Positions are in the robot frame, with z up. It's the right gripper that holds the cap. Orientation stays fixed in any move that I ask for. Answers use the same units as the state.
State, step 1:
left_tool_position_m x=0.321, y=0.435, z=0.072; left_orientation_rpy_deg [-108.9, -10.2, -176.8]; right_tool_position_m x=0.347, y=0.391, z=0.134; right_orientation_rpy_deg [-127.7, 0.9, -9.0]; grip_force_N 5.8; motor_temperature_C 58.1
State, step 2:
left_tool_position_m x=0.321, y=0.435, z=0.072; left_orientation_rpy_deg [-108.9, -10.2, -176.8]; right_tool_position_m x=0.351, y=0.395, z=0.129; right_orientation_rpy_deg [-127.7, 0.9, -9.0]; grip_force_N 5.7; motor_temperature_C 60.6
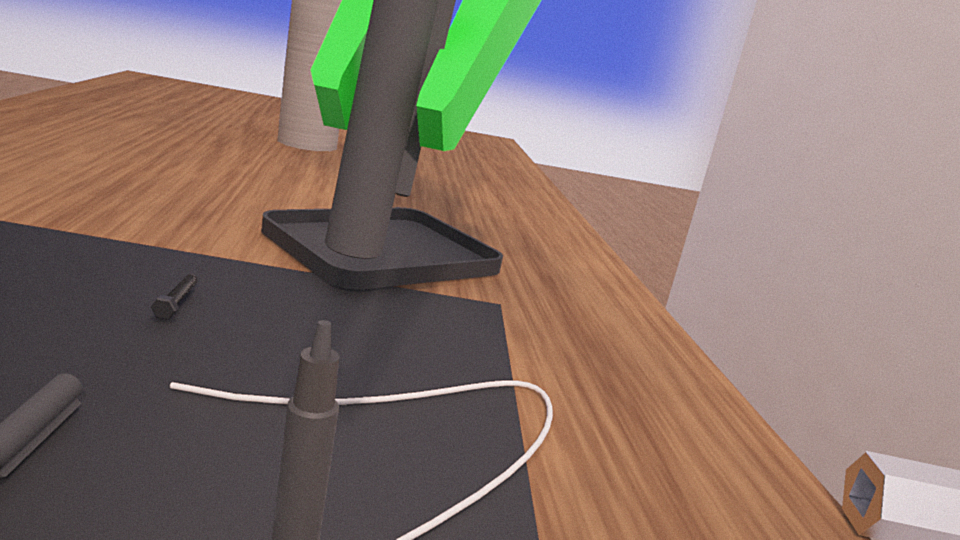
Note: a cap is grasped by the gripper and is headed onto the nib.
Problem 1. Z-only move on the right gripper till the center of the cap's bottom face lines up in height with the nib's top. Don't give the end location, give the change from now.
x=0.000, y=0.000, z=-0.010
